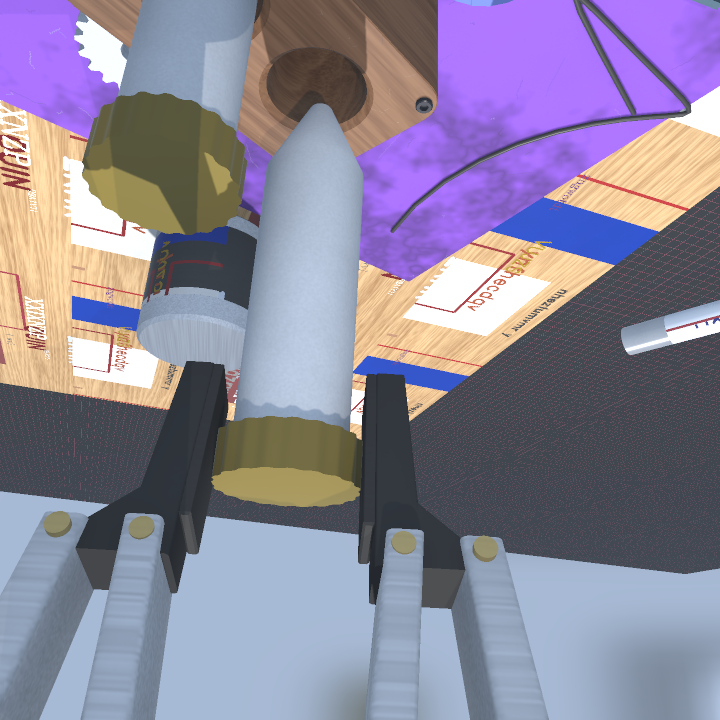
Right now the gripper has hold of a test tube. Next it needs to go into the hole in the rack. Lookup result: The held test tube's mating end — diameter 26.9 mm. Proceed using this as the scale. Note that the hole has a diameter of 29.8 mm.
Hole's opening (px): (316,94)
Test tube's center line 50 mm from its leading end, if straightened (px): (307,256)
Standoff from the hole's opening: 6.6 mm
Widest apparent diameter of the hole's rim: 102 px
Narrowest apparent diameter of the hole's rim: 77 px
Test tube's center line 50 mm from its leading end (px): (307,256)
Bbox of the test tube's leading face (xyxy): [309, 103, 332, 120]
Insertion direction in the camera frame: [0.05, -0.90, 0.43]
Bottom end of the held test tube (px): (321,112)
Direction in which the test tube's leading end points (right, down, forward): [0.05, -0.90, 0.43]
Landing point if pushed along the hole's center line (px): (322,95)
